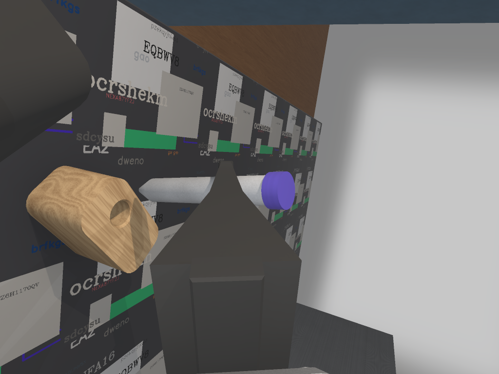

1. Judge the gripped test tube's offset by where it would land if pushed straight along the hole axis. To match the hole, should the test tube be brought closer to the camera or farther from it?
Closer
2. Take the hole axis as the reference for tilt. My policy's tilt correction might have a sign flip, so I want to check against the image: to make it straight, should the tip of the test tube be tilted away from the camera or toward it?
The tip should be tilted toward the camera.
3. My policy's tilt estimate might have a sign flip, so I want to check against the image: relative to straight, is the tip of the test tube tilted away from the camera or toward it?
The tip is tilted away from the camera.
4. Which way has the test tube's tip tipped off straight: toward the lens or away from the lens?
Away from the lens, by 14°.
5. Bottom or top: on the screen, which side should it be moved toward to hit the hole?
bottom
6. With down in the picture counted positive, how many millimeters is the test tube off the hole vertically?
-19.8 mm
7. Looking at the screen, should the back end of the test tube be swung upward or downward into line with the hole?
downward
